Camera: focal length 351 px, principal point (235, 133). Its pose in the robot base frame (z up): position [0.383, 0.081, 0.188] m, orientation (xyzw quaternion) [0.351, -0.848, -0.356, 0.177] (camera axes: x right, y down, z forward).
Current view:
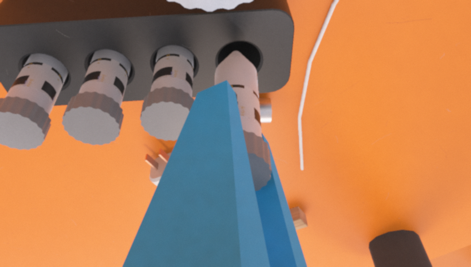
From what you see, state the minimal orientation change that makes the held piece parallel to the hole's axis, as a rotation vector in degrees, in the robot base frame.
[1, -4, 0]
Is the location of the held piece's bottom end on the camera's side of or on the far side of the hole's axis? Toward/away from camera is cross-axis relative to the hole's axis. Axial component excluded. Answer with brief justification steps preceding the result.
Leading end at (235, 55), hole at (239, 61)
Gap along the axis ≈ 5.3 mm
Pushed straight in, it lands at (235, 48)
Its miss has a component of 12.8 px towards the camera
Scale that way ≈ 1.69 px/mm
Offset = 12.8 / 1.69 = 7.6 mm
=> camera's side
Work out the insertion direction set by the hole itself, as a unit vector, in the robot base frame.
[0.00, 0.00, -1.00]
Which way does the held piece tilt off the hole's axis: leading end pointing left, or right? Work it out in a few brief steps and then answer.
Leading end at (235, 55)
20 mm back along its center line: (236, 79)
If it were straight, that would be at (238, 81)
The difference has a component of 2.1 px left
At about 2.27 px/mm, that's 2.1 / 2.27 = 0.9 mm
Its tail end leans asin(0.9 / 20) = 3° that way, so its leading end points right
=> right
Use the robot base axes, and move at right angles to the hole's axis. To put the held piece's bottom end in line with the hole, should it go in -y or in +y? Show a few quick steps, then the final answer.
Move right ≈ 1.4 mm, along [-0.63, -0.78, 0.00]
Move away from the camera ≈ 7.5 mm, along [-0.78, 0.63, 0.00]
y: 1.4 × -0.78 + 7.5 × 0.63 = 3.6 mm
=> +y
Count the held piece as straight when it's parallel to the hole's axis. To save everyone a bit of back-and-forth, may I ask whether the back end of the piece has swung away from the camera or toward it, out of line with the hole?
Toward
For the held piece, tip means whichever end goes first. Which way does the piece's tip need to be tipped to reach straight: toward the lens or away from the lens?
Toward the lens, by 2°.
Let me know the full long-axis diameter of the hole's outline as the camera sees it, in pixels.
43 px
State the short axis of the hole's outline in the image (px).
36 px
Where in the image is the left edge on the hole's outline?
(217, 63)
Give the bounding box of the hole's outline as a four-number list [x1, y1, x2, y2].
[217, 42, 260, 78]
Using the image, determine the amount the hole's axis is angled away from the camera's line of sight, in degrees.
35 degrees
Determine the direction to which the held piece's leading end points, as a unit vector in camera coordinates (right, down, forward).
[0.00, -0.70, 0.71]
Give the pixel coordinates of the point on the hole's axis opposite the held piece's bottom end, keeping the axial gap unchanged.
(239, 67)
